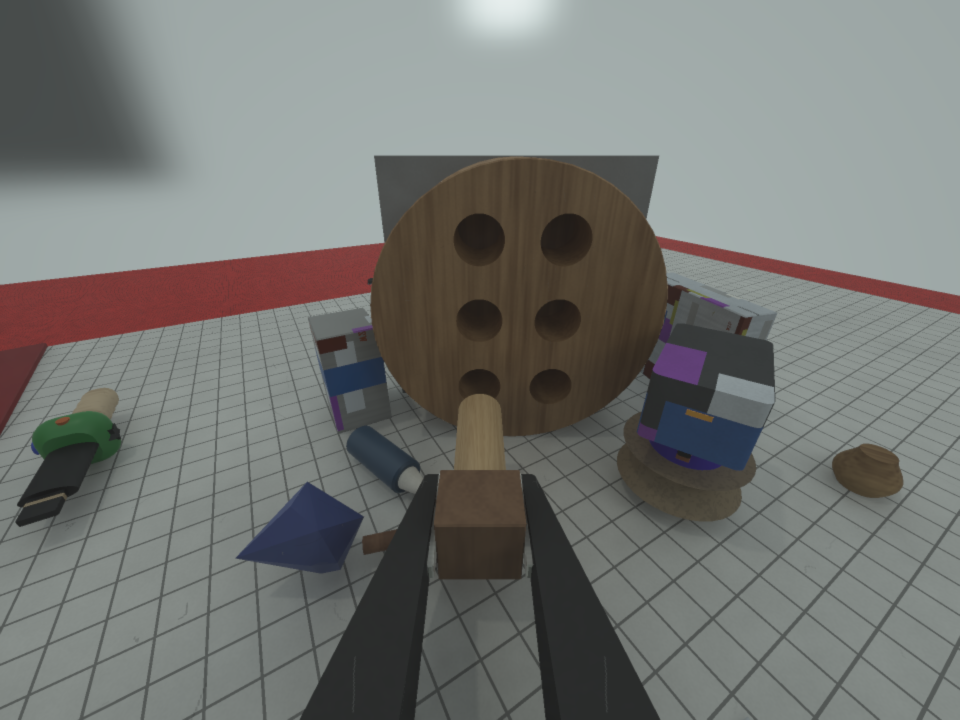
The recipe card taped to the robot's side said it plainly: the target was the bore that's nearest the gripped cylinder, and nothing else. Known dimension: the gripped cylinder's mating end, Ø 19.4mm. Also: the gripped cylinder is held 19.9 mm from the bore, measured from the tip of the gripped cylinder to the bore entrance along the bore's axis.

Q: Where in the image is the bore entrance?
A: [479, 387]

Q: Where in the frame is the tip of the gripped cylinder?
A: [479, 411]

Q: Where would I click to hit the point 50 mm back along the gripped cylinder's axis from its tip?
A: [479, 501]

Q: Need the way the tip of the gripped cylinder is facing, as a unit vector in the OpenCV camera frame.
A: [0.00, -0.49, 0.87]

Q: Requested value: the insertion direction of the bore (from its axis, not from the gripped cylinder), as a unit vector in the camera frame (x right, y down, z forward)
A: [0.00, -0.49, 0.87]

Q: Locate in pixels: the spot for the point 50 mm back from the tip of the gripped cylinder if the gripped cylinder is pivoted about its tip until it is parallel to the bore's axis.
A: [479, 501]

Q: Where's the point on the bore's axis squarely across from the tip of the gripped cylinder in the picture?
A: [479, 411]

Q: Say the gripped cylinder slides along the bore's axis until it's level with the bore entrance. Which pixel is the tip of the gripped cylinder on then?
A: [479, 387]

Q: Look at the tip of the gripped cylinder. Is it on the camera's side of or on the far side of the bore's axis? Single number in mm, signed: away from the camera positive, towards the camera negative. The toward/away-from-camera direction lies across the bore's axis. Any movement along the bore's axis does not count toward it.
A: 0

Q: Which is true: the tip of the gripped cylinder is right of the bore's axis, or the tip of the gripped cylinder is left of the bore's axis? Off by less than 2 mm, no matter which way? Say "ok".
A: ok

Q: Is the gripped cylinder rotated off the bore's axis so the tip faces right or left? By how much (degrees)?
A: 0°
